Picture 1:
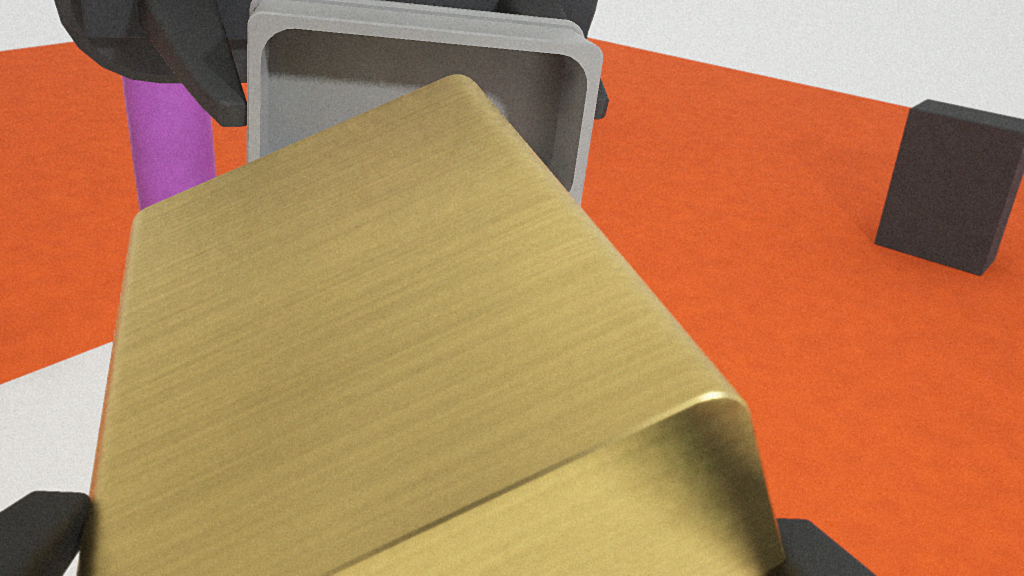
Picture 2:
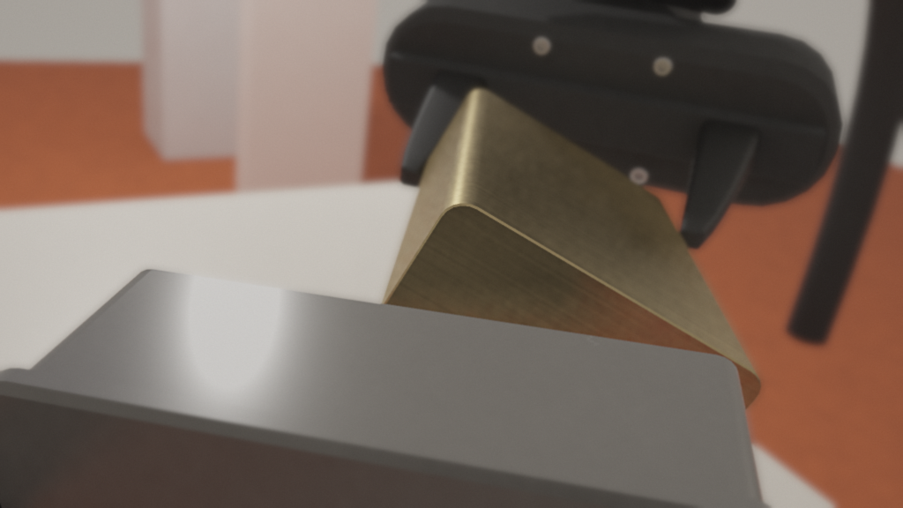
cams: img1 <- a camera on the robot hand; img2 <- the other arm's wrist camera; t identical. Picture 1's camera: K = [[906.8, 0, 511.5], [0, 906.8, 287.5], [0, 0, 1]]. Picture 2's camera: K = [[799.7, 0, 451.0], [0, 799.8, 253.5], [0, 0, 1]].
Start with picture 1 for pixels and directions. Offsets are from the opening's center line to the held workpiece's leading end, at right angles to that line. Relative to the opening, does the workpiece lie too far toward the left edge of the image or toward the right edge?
It lies too far toward the left edge.

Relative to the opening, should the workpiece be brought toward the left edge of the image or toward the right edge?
It should be brought toward the right edge.

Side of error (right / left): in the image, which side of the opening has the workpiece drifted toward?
Left

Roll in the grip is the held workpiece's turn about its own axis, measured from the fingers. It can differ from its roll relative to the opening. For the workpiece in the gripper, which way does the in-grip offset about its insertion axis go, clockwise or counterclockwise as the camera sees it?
counterclockwise

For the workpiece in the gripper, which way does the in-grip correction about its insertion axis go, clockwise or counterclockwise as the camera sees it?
clockwise

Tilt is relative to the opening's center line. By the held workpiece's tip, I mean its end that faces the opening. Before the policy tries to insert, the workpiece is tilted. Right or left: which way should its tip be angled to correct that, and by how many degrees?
Right, 7 degrees

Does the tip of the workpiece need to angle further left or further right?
Further right

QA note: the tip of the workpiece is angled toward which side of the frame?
Left

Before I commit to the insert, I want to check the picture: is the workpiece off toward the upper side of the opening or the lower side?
It's off toward the lower side in the picture.

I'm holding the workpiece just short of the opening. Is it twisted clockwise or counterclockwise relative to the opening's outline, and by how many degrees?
Counterclockwise, 27 degrees.

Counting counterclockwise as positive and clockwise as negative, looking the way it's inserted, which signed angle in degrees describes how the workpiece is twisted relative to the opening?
27°

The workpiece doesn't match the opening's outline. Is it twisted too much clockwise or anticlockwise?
anticlockwise

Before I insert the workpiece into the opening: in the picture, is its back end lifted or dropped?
Dropped

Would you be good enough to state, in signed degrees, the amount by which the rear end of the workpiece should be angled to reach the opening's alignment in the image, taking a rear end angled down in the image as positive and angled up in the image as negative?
-6°

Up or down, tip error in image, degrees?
Up 6°
